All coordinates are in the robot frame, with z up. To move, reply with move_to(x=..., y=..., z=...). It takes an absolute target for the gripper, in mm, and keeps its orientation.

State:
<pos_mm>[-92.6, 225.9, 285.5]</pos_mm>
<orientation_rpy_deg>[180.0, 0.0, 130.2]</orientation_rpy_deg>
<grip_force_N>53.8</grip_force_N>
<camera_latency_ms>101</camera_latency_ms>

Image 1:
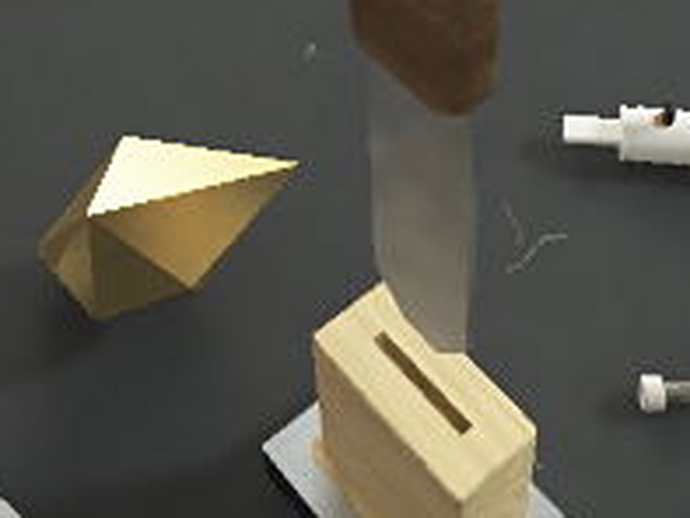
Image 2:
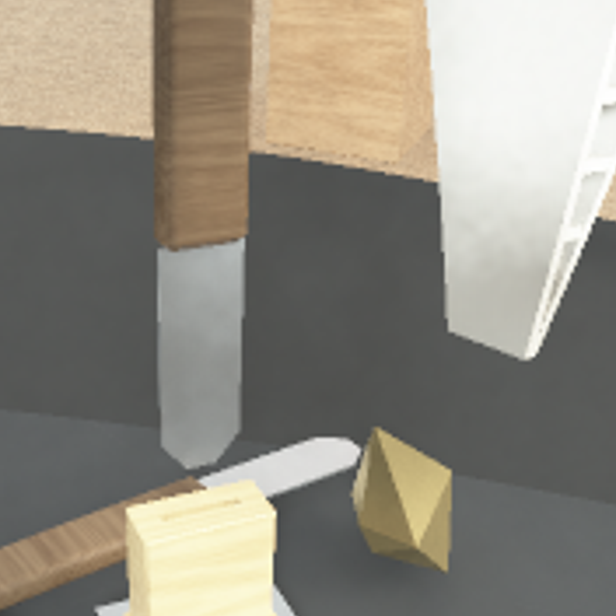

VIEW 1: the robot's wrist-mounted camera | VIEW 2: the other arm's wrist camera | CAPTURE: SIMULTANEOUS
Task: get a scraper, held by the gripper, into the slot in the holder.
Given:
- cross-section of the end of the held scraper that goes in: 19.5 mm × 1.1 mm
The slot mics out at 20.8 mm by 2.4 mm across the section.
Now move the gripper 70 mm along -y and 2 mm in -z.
move_to(x=-92.6, y=155.9, z=283.5)
